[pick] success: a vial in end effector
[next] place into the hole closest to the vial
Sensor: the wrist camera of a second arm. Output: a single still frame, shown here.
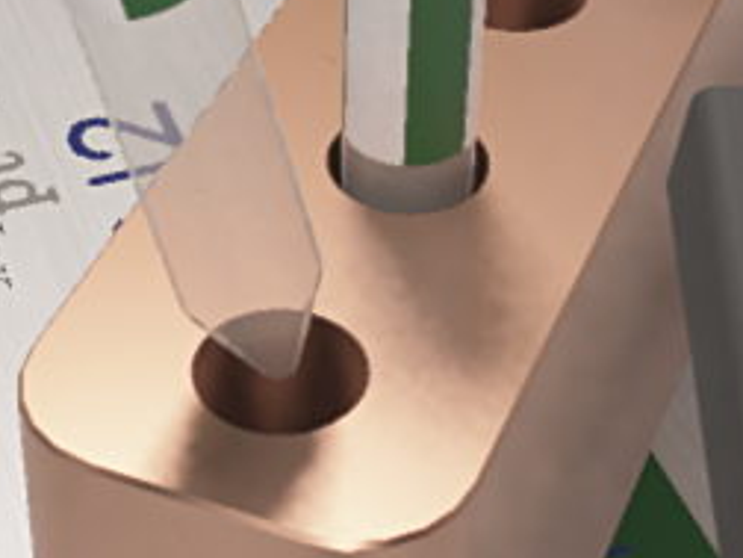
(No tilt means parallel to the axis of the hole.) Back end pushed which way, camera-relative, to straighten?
Away from the camera.
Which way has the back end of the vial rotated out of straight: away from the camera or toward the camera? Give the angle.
Toward the camera, 4°
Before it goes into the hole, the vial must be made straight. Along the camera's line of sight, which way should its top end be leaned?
Away from the camera
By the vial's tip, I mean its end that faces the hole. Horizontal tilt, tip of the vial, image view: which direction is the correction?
Left
